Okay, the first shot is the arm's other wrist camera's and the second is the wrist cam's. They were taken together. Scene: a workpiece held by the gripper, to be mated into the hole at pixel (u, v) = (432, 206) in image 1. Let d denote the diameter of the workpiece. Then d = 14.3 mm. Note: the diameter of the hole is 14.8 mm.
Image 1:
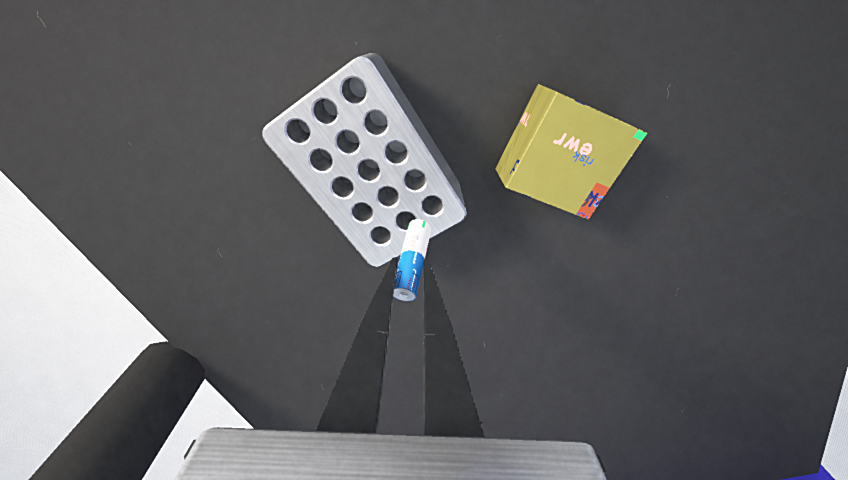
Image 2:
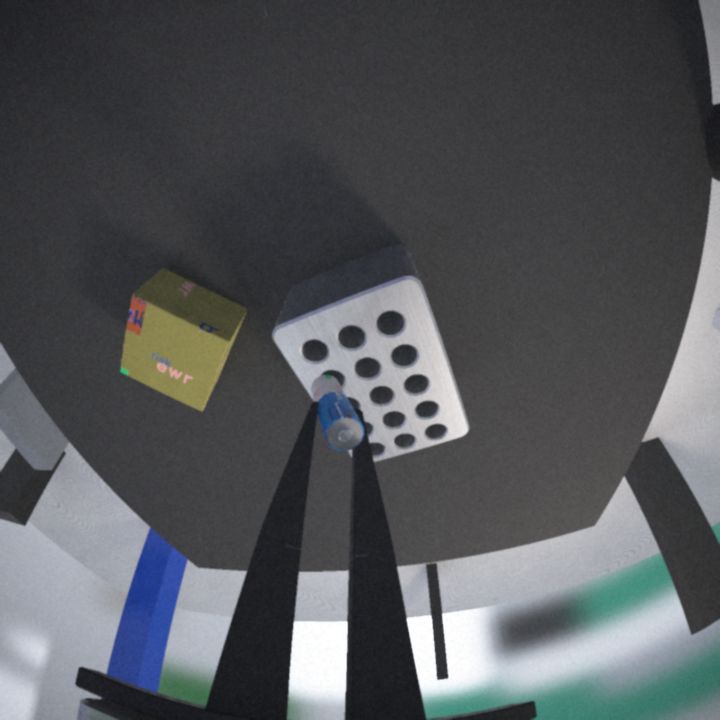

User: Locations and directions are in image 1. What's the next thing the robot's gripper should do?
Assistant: Tilt the workpiece's back end 11° right and 22° closer to the camera, pivoting on its leading end. Shift the workpiece 8.4 mm right. Then slide it straight in.
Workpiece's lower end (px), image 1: (420, 226)
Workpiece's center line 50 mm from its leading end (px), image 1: (403, 294)
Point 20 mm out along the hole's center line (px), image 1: (433, 218)
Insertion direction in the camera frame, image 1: [0.00, -0.49, 0.87]
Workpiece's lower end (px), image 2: (325, 388)
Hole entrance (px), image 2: (314, 351)
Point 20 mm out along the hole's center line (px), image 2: (310, 373)
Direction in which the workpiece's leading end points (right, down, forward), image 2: [-0.24, -0.27, 0.93]
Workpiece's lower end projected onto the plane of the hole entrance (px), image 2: (329, 353)
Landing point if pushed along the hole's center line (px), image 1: (420, 206)
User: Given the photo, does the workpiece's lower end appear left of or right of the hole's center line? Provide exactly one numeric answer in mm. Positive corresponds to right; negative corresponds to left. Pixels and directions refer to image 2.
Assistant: 8.4
